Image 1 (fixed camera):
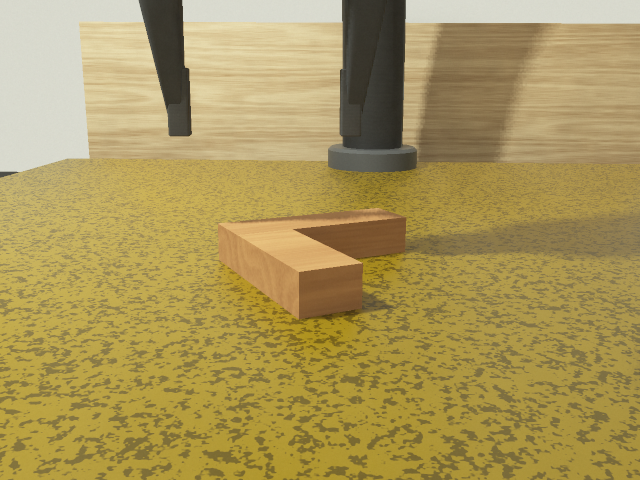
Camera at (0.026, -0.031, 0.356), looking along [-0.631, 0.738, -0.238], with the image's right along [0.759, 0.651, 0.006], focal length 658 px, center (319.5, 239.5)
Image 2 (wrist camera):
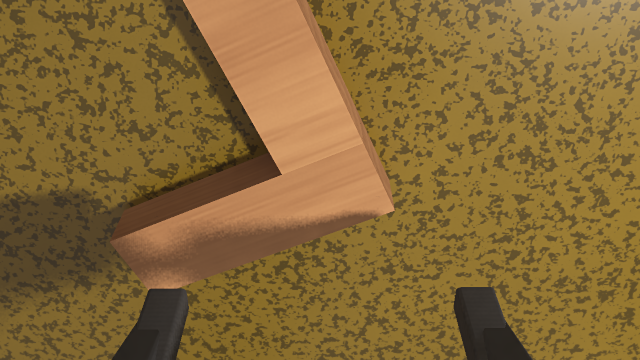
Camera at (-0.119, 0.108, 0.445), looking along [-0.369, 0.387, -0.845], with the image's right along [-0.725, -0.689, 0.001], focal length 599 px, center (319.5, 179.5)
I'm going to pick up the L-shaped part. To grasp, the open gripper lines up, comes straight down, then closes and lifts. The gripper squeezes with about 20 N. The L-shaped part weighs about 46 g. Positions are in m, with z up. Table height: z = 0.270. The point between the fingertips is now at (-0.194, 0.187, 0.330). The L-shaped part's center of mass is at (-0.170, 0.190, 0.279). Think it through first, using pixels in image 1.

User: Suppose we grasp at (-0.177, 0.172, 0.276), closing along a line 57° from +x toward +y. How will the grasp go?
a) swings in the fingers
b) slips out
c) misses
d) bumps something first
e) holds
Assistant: Open fingertips: (193, 265) and (342, 254)
Their height above the table: 0.006 m
Way in: clear.
The fingers overlap it by 0.012 m from their tips.
Width at the pads: 0.028 m
Once gripped, the pads press on it about 10° from head-on.
Weight: about 46 g
Center of mass: (307, 249), 0.018 m horizontally from the middle of where it's gripped
The pads can hold that.
Answer: e
